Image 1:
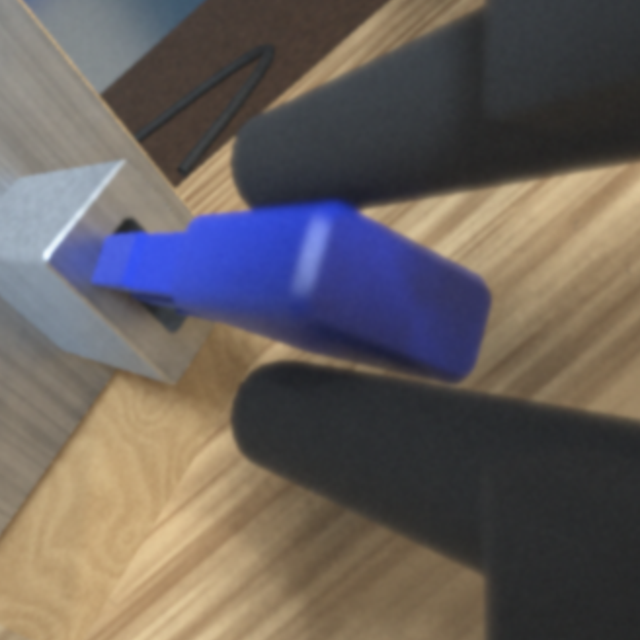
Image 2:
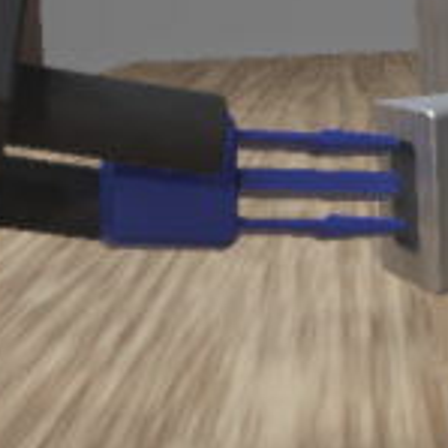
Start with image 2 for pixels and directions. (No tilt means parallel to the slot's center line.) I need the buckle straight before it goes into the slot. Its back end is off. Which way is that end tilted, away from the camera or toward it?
Away from the camera.

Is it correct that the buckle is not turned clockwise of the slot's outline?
Yes

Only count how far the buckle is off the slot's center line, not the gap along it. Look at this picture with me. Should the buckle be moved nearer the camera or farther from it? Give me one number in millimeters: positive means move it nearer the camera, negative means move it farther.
+1 mm

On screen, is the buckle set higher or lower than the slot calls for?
higher

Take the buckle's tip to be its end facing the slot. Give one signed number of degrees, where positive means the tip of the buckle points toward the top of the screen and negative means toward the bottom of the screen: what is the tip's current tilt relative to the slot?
-9

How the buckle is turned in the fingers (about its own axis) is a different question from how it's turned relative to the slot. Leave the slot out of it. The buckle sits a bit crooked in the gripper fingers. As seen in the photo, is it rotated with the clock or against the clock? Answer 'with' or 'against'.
with

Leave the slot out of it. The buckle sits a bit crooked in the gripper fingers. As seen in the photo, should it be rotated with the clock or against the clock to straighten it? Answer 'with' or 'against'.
against

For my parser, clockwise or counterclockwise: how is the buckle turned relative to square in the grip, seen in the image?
clockwise
